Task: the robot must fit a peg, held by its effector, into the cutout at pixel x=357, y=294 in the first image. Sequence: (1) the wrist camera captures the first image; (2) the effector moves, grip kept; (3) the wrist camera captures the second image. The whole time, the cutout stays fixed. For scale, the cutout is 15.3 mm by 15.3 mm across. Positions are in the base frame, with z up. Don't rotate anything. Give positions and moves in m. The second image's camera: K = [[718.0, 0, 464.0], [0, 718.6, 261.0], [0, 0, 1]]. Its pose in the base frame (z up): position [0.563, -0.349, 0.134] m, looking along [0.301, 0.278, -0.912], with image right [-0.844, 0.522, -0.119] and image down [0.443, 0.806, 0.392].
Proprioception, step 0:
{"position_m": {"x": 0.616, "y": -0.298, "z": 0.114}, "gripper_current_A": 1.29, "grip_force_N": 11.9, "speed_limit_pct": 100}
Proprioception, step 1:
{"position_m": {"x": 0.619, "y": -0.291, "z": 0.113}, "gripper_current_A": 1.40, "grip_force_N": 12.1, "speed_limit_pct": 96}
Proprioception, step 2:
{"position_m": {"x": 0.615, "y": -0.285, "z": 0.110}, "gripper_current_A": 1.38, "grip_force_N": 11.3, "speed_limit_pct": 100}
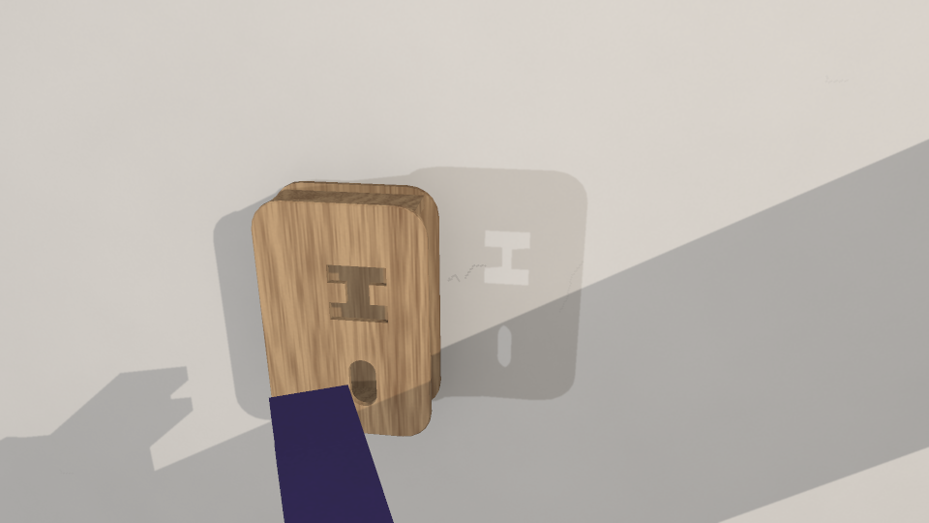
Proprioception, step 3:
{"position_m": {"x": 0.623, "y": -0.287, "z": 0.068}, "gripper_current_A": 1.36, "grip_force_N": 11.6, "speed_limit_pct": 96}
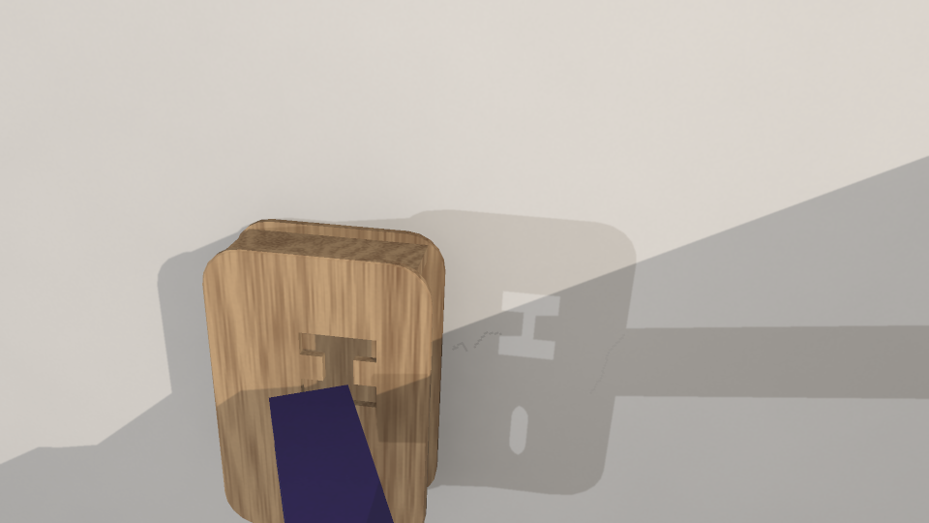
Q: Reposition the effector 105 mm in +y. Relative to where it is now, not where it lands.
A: {"x": 0.000, "y": 0.105, "z": 0.000}
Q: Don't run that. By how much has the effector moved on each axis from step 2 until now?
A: {"x": 0.008, "y": -0.002, "z": -0.042}
